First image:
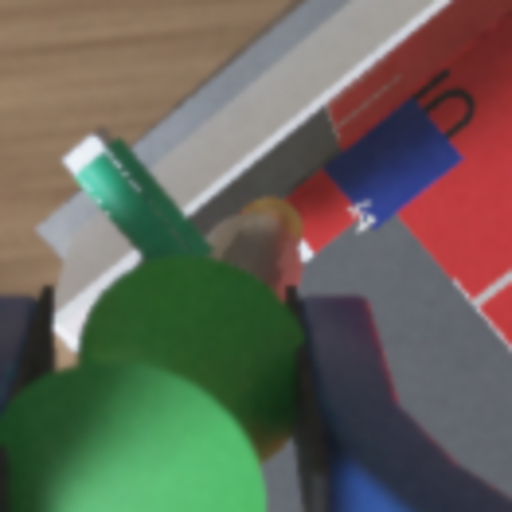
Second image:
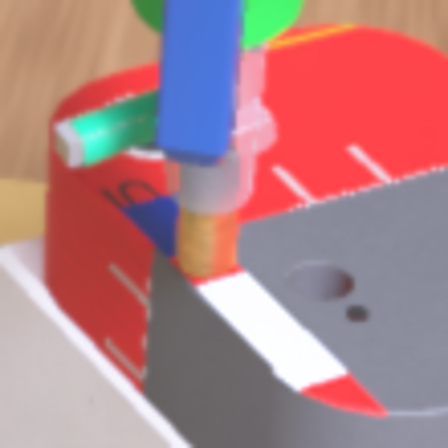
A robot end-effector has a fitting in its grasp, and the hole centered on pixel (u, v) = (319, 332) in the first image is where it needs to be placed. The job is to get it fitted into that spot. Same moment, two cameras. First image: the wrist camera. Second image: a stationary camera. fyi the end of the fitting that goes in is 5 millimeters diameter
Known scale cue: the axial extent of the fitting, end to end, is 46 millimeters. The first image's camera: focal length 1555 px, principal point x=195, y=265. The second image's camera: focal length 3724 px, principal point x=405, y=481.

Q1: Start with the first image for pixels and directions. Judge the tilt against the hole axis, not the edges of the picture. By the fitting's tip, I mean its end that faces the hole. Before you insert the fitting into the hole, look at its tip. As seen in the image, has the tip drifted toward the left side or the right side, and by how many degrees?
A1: The right side, 10.8 degrees
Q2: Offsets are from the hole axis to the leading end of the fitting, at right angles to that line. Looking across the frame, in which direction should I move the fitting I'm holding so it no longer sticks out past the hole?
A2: To the right.
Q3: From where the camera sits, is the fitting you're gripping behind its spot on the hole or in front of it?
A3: In front
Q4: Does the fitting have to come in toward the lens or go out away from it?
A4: out
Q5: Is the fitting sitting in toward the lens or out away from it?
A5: in
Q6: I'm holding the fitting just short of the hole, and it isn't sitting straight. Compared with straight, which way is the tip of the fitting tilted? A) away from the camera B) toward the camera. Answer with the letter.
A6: A
